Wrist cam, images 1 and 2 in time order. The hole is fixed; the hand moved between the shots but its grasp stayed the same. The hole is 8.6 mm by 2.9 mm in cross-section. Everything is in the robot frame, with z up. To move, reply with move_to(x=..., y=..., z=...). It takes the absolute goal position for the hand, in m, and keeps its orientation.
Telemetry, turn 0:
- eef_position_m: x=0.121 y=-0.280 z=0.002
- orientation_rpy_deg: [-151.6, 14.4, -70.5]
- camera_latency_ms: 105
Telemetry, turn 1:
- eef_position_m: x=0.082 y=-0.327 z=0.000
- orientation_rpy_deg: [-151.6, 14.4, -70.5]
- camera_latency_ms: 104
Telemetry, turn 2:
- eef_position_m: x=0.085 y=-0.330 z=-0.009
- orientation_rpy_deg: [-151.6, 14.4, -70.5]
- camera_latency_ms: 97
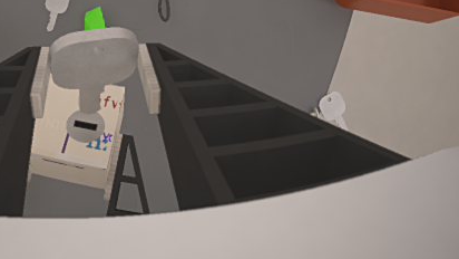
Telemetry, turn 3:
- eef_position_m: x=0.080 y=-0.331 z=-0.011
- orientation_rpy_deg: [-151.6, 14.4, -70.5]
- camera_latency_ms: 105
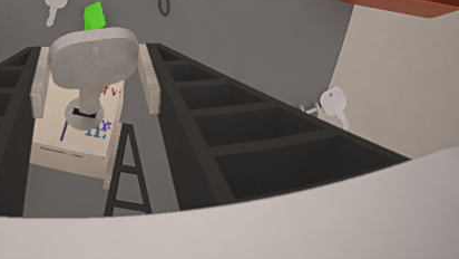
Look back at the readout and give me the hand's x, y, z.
x=0.080 y=-0.331 z=-0.011
